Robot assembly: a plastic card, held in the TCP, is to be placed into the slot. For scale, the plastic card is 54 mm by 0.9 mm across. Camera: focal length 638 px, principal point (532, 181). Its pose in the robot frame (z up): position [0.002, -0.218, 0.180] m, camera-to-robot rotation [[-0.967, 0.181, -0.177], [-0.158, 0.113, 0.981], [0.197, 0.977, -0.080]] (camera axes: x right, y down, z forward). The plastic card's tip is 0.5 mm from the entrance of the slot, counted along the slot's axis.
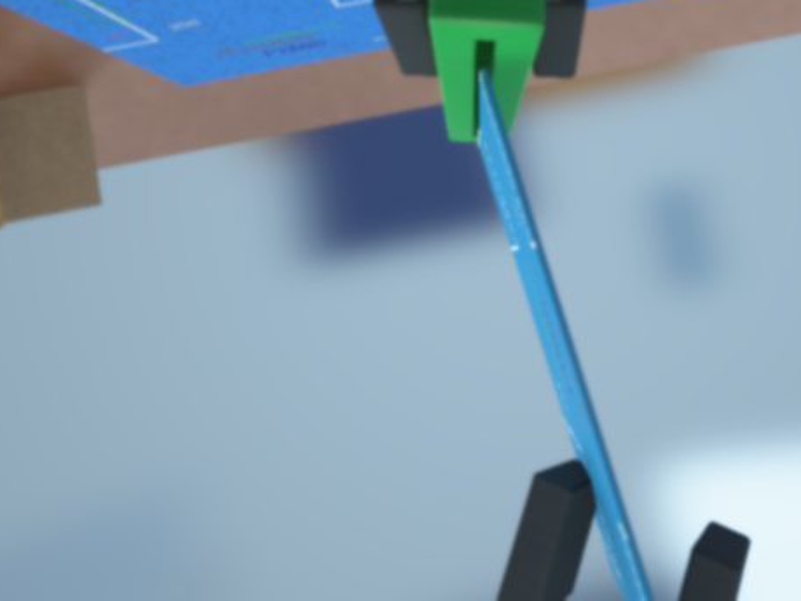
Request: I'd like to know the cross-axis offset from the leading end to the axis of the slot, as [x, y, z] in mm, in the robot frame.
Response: [0.5, -6.6, -0.2]
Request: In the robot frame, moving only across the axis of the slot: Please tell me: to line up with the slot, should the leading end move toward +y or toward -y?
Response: -y
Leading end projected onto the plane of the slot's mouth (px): (481, 113)
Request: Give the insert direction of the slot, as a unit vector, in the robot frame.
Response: [-0.23, 0.01, -0.97]
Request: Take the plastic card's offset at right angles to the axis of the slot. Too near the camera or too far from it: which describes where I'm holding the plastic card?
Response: Too far from it.
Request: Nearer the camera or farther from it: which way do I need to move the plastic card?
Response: Nearer the camera.
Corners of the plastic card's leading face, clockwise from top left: (479, 71), (486, 69), (483, 142), (479, 144)
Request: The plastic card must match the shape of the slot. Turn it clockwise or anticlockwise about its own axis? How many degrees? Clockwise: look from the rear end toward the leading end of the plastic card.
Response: 1° clockwise
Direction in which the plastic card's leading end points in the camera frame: [-0.30, -0.95, 0.08]
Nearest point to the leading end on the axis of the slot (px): (481, 106)
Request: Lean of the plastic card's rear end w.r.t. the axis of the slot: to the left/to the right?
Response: Right
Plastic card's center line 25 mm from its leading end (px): (528, 265)
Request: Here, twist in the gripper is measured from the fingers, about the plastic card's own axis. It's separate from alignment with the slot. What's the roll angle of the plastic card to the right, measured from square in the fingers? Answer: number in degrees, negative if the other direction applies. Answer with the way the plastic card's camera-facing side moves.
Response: +34
